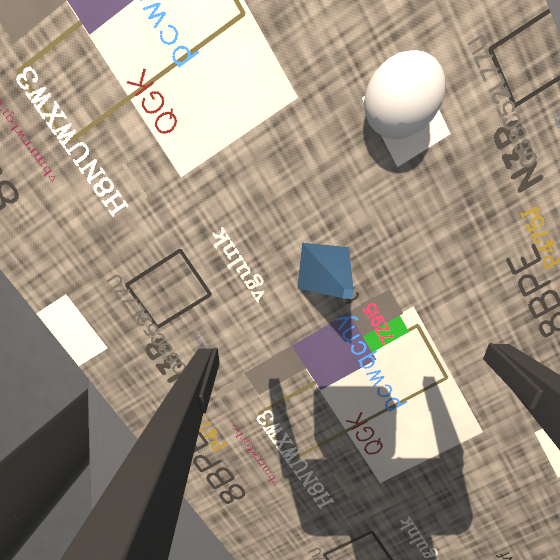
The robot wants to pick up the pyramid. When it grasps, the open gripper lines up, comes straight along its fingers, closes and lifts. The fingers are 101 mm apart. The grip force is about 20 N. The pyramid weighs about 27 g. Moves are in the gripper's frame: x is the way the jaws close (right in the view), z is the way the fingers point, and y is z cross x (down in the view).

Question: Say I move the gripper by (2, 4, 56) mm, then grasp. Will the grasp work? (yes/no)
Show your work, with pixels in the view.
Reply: Open fingertips: (242, 294) and (422, 290)
Their height above the table: 38 mm
Way in: clear.
The fingers overlap it by 11 mm from their tips.
Width at the pads: 17 mm
Once gripped, the pads press on it about 10° from head-on.
Weight: about 27 g
Center of mass: (327, 273)
The pads can hold that.
Answer: yes

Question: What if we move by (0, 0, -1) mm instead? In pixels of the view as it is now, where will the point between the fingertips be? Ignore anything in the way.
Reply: (352, 354)

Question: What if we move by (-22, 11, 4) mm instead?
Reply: (292, 368)

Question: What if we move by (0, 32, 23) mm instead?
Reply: (335, 373)

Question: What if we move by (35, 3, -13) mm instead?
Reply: (461, 384)
